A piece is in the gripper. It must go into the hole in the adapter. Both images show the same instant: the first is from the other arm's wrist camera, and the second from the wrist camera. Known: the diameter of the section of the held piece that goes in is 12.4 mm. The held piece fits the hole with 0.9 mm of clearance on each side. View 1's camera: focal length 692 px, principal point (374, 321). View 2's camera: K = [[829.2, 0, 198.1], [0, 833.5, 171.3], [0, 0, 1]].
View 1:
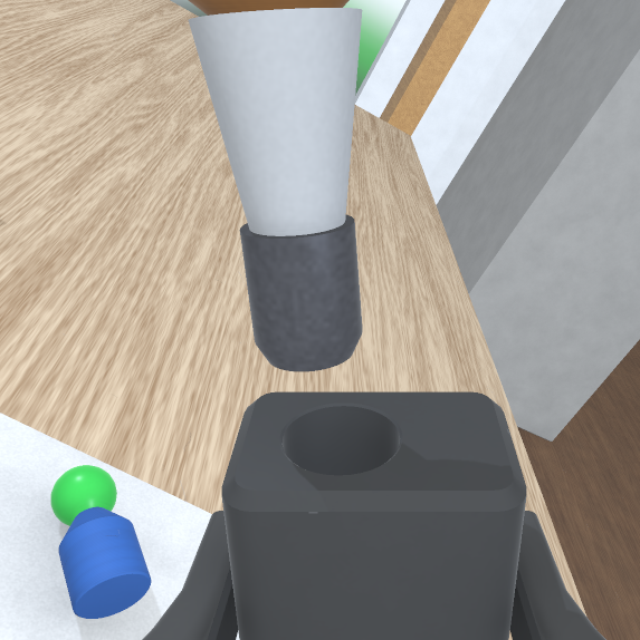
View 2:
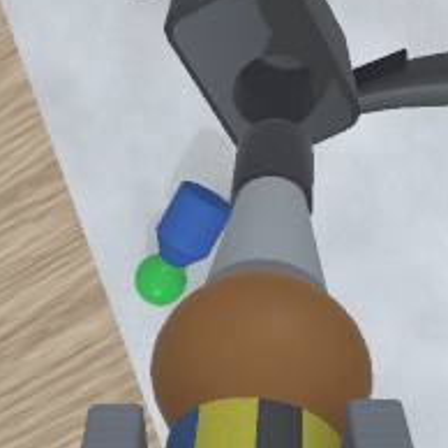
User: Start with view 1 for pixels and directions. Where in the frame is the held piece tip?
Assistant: (310, 353)

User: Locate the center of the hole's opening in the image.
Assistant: (341, 436)

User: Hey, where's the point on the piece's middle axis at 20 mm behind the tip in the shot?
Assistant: (293, 180)

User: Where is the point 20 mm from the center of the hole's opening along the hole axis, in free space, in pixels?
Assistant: (337, 282)

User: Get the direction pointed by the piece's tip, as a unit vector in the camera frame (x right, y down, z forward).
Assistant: [0.06, 0.93, 0.36]

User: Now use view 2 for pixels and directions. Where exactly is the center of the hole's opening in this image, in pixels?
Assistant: (275, 93)

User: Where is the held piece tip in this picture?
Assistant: (275, 144)

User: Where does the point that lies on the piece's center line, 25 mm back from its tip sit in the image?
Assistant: (268, 248)

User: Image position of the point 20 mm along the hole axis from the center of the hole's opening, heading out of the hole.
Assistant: (277, 153)

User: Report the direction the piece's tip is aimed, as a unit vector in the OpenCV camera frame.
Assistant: [0.11, -0.61, 0.79]

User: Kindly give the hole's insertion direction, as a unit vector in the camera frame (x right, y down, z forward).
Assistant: [0.07, -0.53, 0.85]

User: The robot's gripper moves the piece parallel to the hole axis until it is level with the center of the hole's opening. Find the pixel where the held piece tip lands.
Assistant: (274, 114)

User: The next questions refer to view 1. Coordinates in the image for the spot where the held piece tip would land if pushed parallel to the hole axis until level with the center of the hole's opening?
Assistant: (314, 426)

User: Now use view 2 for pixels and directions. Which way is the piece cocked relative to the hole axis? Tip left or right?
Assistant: right

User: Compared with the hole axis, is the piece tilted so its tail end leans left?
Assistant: yes

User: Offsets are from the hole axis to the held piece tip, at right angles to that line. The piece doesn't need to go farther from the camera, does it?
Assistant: No, it doesn't.

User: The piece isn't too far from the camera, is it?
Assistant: Yes, it is.

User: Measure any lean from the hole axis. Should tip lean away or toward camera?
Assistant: away

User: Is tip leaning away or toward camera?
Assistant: toward

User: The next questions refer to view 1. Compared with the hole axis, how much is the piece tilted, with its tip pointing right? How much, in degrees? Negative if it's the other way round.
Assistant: 3

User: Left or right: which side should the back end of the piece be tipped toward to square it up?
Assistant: Right
